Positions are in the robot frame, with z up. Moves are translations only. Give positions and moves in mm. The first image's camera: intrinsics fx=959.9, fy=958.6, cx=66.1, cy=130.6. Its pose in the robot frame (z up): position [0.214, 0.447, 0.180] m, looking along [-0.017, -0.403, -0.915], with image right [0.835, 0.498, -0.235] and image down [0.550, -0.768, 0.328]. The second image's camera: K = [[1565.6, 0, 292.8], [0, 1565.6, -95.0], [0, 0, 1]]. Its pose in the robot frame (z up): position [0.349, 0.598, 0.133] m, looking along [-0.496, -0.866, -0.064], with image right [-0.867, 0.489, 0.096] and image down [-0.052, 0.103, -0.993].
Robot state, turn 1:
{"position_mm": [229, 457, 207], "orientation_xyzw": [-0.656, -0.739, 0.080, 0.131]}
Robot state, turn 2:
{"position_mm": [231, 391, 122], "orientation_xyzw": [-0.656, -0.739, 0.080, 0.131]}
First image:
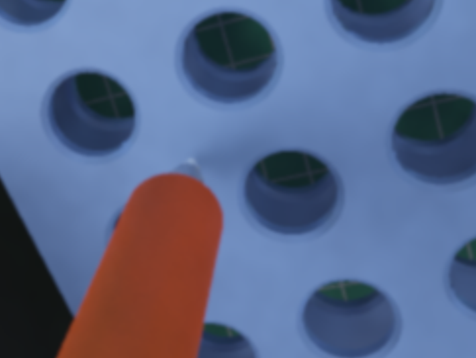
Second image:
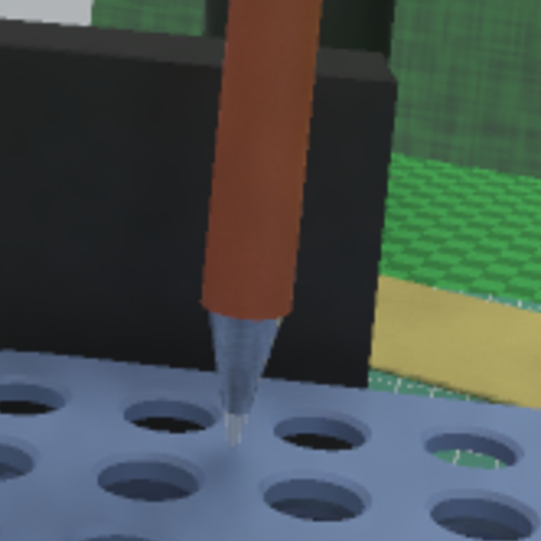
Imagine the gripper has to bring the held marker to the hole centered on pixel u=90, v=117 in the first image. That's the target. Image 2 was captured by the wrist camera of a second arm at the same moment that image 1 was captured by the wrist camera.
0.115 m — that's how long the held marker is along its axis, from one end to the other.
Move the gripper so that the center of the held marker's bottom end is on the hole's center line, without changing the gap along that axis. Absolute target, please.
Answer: [213, 387, 122]
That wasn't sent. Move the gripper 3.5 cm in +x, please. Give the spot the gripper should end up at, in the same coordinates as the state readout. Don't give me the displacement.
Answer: [266, 391, 122]
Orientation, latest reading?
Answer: [-0.656, -0.739, 0.080, 0.131]
